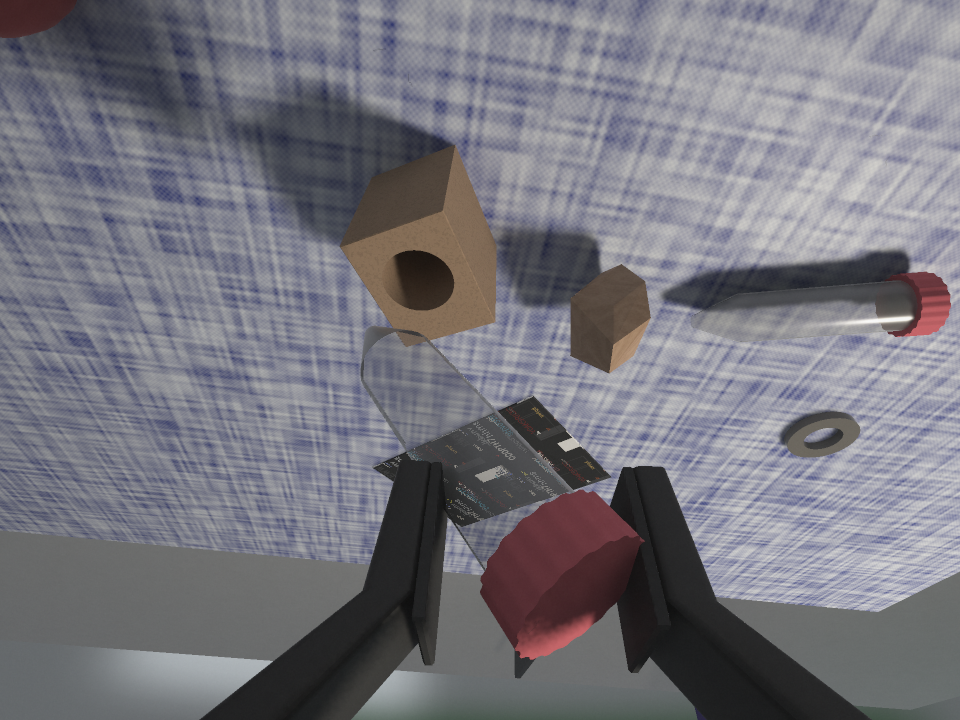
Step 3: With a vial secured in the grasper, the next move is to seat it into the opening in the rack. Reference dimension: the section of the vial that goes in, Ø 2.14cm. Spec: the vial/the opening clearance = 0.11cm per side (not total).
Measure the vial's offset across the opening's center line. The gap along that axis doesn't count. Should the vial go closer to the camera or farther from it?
Closer

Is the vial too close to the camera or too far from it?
Too far

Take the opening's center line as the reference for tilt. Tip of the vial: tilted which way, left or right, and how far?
28° to the left

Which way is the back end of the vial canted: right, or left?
It's canted right.

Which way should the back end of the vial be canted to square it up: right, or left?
It should be canted left.

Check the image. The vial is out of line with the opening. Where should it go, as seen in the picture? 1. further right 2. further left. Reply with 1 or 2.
1

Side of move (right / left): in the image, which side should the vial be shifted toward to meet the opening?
Right

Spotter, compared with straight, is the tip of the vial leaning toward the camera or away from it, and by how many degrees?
Away from the camera, 20°
